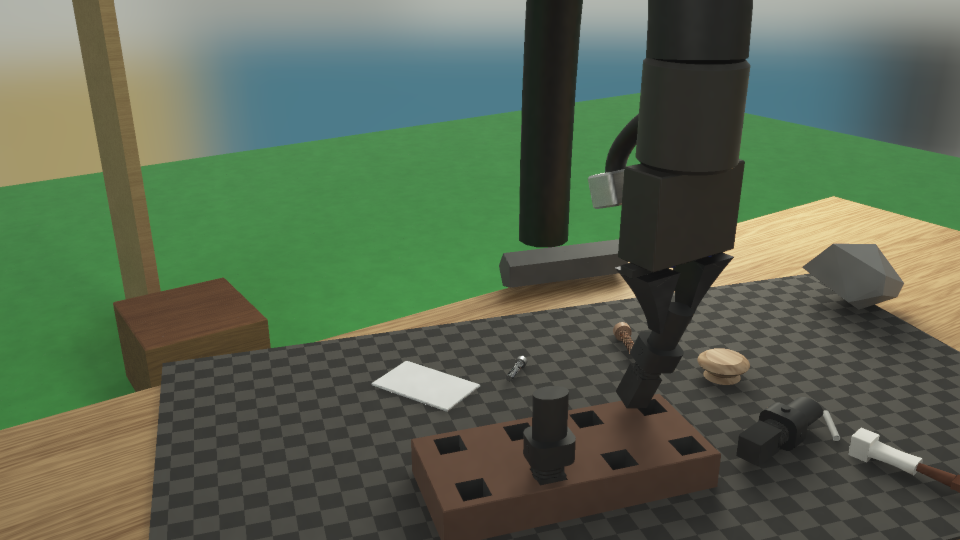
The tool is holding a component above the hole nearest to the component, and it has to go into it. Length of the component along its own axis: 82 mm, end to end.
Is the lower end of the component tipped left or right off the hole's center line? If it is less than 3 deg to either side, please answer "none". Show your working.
Lower end at (630, 400)
50 mm back along its center line: (660, 346)
If it were straight, that would be at (635, 336)
The difference has a component of 25.3 px right
At about 1.5 px/mm, that's 25.3 / 1.5 = 16.9 mm
Its upper end leans asin(16.9 / 50) = 20° that way, so its lower end points left
So: Left
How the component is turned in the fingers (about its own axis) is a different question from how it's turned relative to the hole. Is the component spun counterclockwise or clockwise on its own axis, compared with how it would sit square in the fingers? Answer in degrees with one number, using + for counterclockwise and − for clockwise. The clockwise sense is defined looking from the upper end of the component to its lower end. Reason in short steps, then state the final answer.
Across its lower end, its midline runs from (625, 392) to (636, 408)
Square in the fingers, that would run from (623, 392) to (638, 408)
So it's rolled about 14° clockwise
So: -14
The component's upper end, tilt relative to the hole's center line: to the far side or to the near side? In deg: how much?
Near side, 6 deg
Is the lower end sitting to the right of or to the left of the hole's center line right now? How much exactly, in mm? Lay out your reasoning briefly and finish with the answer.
Lower end at (630, 400), hole at (649, 407)
Gap along the axis ≈ 5.9 mm
Pushed straight in, it lands at (630, 407)
Its miss has a component of 19.6 px left
Scale that way ≈ 1.44 px/mm
Offset = 19.6 / 1.44 = 13.6 mm
So: Left, 13.6 mm
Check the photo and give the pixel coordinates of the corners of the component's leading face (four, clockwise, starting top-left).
(616, 392), (634, 391), (645, 408), (626, 408)
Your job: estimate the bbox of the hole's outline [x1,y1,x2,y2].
[632, 398, 667, 416]
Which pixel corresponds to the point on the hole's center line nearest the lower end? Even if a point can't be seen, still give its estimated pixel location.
(650, 400)
